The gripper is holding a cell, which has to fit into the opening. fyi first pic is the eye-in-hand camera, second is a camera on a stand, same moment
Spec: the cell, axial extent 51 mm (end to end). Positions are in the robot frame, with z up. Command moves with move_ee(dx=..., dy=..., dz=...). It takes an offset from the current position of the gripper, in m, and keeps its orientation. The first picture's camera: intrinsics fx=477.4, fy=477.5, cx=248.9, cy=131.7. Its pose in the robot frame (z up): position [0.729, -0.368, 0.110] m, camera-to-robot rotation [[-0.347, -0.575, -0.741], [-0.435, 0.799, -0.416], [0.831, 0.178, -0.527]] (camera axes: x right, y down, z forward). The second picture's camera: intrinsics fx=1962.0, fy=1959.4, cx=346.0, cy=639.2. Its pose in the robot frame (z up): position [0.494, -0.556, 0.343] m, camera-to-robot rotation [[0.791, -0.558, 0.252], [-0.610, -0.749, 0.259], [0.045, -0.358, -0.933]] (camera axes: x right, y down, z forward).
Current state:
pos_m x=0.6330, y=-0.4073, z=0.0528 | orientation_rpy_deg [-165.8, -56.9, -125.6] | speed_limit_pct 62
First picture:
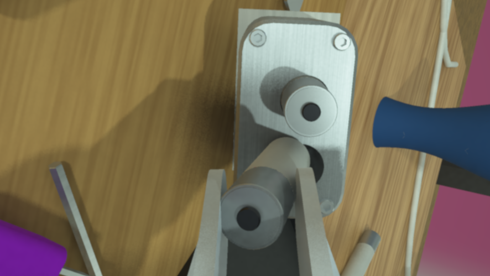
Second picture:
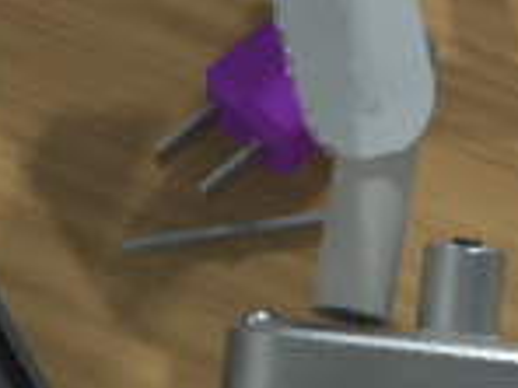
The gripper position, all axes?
x=0.6330, y=-0.4073, z=0.0528
